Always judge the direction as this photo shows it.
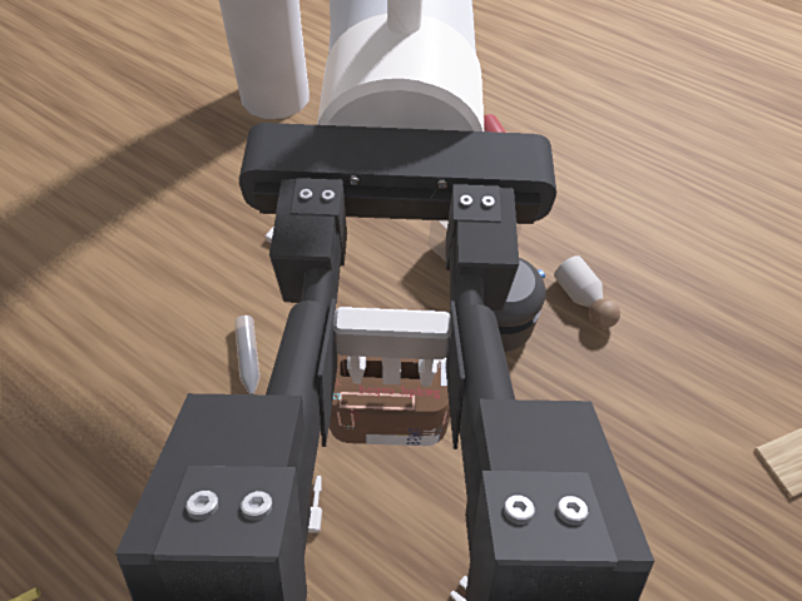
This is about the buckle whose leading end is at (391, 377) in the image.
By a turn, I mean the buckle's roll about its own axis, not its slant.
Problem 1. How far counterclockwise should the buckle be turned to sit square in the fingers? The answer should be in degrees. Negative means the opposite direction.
2
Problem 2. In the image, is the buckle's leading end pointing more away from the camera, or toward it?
Away
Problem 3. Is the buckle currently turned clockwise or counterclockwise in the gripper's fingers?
Clockwise
